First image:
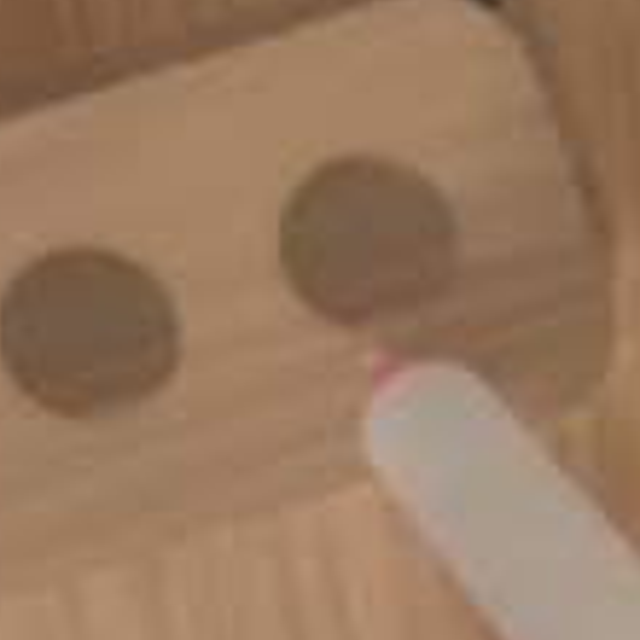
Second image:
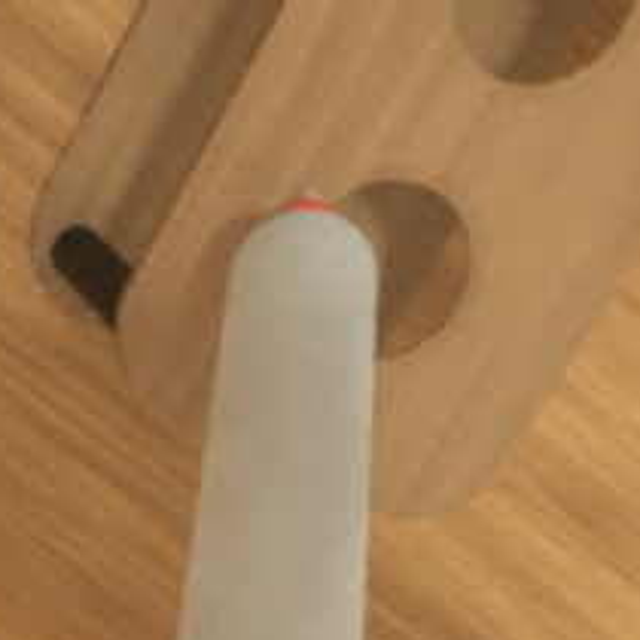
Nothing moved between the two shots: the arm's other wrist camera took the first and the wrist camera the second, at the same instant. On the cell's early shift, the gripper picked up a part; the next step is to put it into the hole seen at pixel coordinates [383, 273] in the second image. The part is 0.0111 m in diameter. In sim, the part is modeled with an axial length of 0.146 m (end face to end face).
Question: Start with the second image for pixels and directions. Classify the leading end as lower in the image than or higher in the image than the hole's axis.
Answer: higher

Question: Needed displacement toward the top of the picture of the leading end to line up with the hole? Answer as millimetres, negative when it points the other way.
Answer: -6.4

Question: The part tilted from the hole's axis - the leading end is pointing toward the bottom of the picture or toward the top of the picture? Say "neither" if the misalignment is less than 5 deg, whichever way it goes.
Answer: up

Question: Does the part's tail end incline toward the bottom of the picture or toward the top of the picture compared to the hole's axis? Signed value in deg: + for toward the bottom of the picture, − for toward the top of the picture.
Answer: 9

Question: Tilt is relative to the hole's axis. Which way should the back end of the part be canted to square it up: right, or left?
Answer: It should be canted right.

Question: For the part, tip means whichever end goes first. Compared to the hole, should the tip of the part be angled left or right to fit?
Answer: Left.
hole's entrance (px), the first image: (368, 247)
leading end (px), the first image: (374, 359)
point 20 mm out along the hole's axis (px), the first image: (351, 291)
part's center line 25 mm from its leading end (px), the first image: (451, 453)
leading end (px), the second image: (310, 197)
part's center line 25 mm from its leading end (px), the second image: (299, 309)
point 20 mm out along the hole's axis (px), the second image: (459, 330)
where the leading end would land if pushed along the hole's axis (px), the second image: (309, 196)
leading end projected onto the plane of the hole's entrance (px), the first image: (374, 358)

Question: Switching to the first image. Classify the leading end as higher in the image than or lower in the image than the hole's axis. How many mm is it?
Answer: 9.6 mm lower

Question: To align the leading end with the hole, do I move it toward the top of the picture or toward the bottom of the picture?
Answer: up
